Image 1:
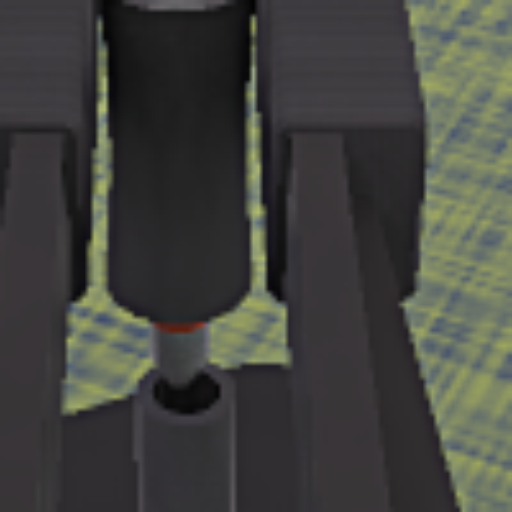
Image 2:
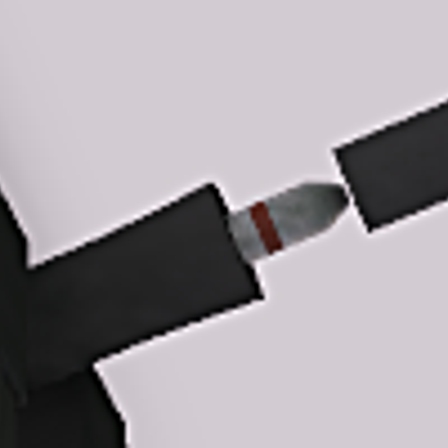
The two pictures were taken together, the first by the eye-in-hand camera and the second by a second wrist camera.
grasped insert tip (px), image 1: (179, 378)
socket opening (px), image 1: (186, 391)
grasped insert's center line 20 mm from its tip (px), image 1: (178, 184)
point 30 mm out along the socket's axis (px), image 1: (187, 87)
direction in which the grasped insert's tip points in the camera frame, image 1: [0.00, 0.84, 0.54]
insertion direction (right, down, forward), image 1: [-0.01, 0.85, 0.53]
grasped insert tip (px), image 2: (346, 193)
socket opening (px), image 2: (350, 191)
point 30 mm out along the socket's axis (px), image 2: (49, 317)
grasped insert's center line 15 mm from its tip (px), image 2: (195, 258)
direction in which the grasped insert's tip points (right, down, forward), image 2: [0.90, -0.40, -0.17]
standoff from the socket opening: 0.4 mm
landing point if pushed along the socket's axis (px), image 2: (351, 191)
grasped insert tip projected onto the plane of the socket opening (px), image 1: (179, 382)
